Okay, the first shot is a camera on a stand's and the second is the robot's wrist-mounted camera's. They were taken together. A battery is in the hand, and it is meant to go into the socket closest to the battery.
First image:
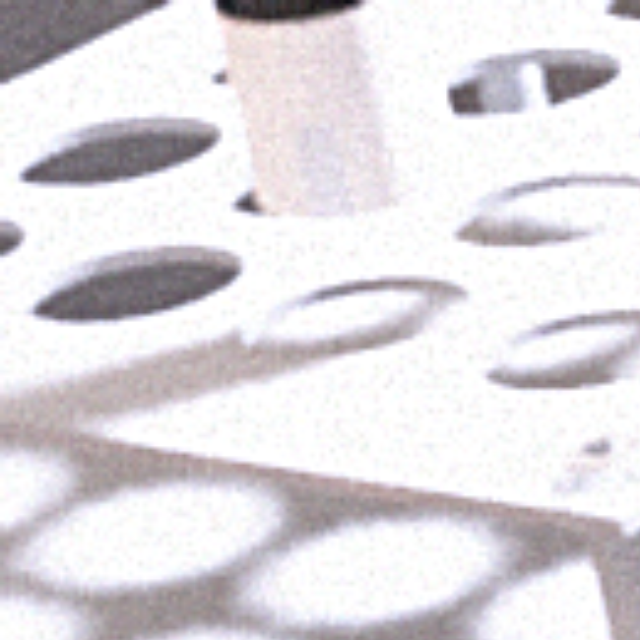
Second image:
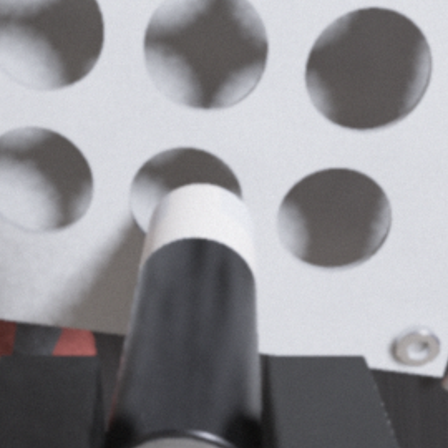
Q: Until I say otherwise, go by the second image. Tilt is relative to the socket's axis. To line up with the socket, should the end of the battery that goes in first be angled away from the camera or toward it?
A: away

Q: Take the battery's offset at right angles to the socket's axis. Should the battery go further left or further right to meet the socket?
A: left
